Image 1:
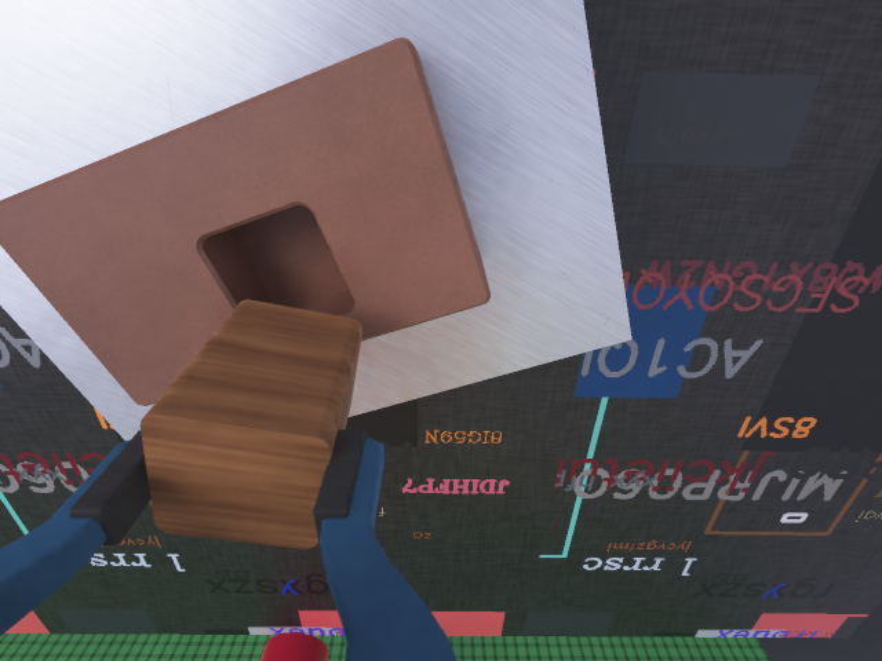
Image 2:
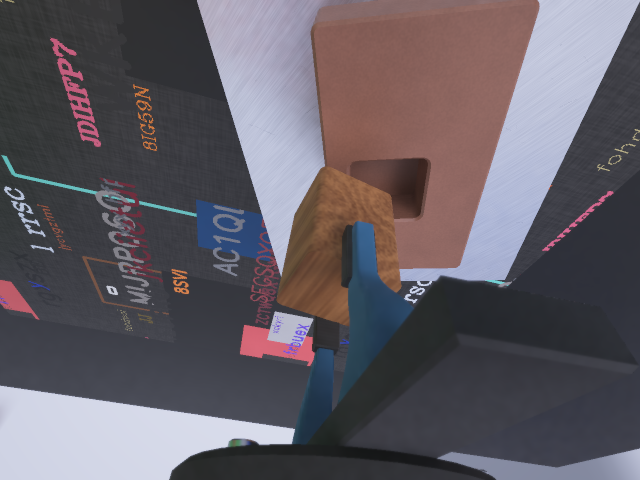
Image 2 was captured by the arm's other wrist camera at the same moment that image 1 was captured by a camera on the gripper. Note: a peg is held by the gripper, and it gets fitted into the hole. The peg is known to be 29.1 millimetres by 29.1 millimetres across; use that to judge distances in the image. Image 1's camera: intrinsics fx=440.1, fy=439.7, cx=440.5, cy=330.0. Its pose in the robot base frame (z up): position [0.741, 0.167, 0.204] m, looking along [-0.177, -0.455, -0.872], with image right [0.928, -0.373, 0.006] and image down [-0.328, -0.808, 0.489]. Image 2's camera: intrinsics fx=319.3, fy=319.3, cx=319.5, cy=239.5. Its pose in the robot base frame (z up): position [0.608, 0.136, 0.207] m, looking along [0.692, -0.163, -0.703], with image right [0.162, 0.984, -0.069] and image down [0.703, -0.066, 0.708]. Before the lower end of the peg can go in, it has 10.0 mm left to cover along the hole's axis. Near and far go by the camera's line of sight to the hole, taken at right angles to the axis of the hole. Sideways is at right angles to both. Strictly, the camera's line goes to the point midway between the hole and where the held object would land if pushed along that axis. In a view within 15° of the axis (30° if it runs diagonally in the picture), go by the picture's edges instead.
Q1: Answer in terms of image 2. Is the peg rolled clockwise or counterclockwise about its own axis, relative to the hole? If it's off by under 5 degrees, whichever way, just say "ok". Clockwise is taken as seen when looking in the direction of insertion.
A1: Clockwise
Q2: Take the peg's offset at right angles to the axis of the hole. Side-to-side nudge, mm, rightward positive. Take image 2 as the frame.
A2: 18.2 mm
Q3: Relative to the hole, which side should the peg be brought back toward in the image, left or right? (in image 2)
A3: Right
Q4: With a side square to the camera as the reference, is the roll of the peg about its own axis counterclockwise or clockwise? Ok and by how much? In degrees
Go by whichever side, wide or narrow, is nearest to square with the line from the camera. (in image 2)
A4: Clockwise, 25 degrees
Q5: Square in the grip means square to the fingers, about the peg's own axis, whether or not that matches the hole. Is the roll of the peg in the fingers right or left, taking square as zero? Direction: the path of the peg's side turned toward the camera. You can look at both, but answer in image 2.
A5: Right
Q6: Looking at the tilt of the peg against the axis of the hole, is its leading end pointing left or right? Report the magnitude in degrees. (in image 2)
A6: Right, 1 degree
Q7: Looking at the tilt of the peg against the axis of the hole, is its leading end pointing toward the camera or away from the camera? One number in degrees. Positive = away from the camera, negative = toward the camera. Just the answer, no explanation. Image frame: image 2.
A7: -1
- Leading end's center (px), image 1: (298, 359)
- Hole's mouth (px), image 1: (280, 278)
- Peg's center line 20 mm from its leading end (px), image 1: (273, 413)
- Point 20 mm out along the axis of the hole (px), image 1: (250, 314)
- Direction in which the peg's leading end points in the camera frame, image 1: [-0.02, -0.50, 0.87]
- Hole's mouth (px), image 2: (386, 193)
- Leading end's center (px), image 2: (340, 208)
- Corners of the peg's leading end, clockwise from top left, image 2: (323, 163), (394, 196), (355, 243), (292, 218)
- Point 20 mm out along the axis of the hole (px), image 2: (391, 227)
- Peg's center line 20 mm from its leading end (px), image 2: (338, 246)
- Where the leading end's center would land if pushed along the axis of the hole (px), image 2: (341, 192)
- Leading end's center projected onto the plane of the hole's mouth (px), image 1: (308, 339)
